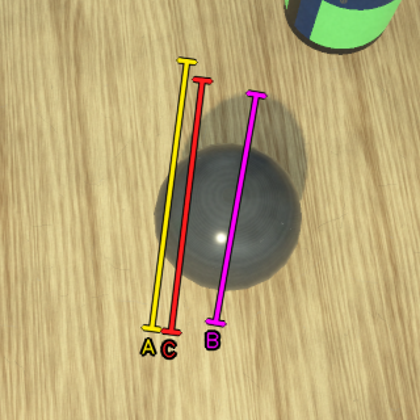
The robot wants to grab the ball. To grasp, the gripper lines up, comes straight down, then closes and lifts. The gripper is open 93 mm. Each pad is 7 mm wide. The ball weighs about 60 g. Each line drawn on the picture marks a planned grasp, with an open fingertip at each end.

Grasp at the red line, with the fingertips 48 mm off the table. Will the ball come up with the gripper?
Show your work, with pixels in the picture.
Open fingertips: [171, 331] and [202, 80]
Way in: clear.
The fingers overlap it by 7 mm from their tips.
They meet a corner or a slope.
That's too steep for friction to hold.
Answer: No
